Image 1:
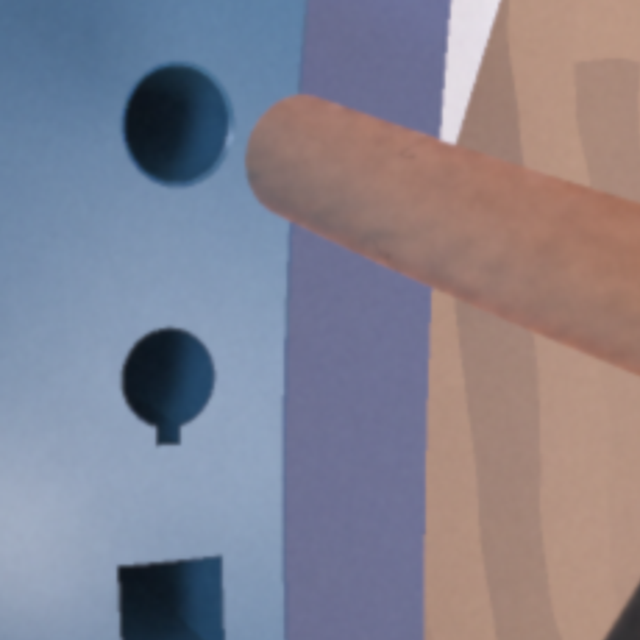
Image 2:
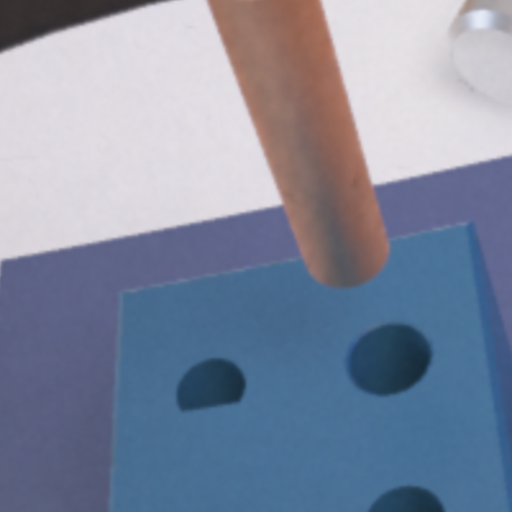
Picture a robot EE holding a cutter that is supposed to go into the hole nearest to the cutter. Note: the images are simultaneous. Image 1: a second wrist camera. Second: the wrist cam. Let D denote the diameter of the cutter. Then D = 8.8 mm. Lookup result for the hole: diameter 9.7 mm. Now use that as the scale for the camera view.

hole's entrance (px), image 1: [178, 124]
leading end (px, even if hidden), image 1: [292, 153]
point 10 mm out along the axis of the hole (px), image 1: [228, 138]
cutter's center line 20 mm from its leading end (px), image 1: [461, 222]
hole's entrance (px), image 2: [388, 357]
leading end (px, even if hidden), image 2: [347, 255]
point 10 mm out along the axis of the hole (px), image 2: [368, 310]
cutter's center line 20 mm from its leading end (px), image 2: [311, 144]
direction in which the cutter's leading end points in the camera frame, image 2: [0.19, 0.66, 0.73]
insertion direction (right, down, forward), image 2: [0.27, 0.71, 0.65]
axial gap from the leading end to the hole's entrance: 20.4 mm
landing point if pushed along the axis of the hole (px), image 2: [390, 355]
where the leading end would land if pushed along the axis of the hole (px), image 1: [181, 123]
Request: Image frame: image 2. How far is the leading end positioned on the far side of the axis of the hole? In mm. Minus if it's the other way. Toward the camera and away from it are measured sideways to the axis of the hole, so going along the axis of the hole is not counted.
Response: 0.1
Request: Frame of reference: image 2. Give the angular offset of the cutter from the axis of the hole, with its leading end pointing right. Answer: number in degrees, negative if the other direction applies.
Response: -3
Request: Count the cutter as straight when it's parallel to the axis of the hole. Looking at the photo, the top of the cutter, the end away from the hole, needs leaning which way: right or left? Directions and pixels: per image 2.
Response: left
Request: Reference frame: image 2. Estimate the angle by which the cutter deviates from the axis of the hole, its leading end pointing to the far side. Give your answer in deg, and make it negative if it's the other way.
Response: 6
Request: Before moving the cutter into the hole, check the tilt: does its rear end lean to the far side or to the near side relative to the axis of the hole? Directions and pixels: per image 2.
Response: near side
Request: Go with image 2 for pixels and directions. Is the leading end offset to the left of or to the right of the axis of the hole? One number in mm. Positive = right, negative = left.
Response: 0.3
